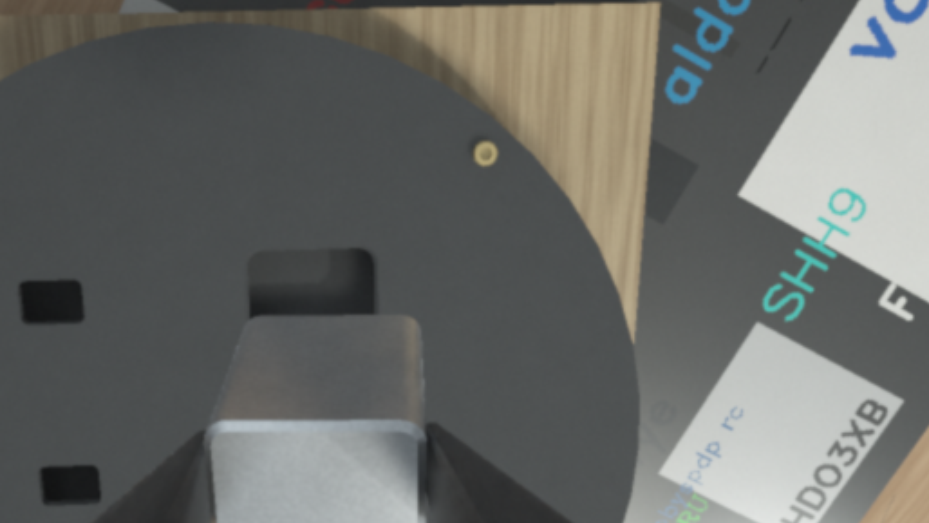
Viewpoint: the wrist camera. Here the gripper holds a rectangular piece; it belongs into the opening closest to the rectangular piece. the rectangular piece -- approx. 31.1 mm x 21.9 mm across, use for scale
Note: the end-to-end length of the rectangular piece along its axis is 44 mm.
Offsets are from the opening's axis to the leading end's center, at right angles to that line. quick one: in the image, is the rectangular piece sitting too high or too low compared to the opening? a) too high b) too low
a

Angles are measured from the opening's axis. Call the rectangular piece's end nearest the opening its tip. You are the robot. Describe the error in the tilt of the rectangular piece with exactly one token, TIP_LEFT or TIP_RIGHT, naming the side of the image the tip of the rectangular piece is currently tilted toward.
TIP_RIGHT

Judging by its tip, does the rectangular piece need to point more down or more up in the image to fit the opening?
down

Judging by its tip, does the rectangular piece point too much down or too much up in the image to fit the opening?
up
